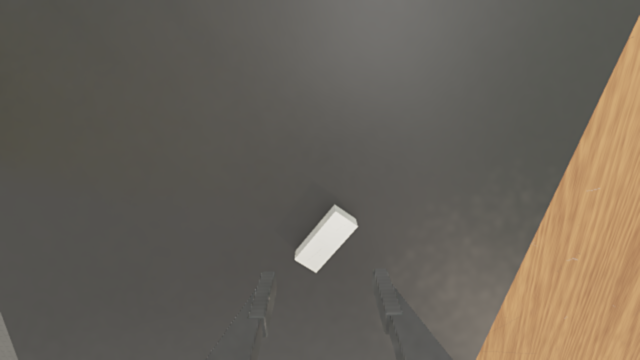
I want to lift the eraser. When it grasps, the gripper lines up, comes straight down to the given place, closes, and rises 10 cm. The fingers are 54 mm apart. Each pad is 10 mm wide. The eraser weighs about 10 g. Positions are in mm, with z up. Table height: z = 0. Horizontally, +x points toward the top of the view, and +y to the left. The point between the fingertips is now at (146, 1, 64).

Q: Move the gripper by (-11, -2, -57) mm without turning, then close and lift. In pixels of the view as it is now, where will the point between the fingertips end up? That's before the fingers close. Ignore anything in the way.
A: (325, 239)

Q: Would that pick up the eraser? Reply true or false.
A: true

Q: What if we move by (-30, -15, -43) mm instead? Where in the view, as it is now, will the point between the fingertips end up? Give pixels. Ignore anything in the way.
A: (342, 270)

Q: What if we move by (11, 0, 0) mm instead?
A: (324, 263)

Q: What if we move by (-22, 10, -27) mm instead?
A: (308, 277)
